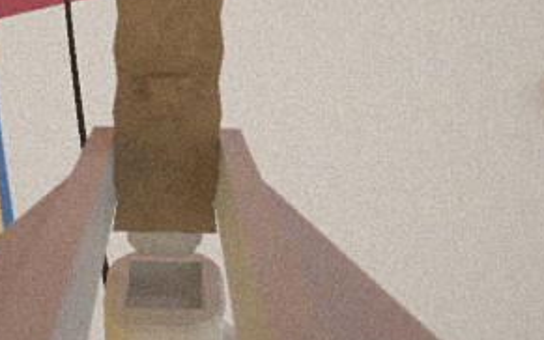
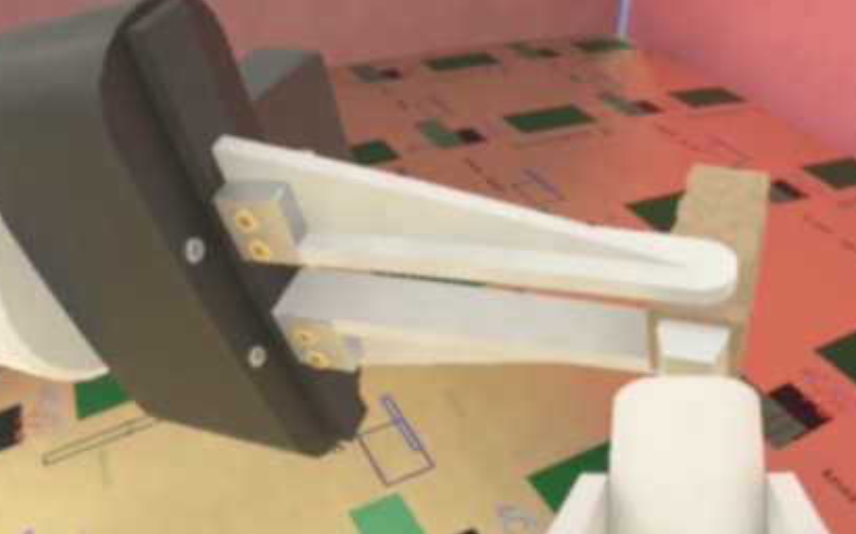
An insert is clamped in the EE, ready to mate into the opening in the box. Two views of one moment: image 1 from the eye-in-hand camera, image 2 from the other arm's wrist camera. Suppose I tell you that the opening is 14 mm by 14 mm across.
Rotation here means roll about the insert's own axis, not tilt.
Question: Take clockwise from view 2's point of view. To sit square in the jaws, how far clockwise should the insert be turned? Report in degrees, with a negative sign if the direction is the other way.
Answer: 0
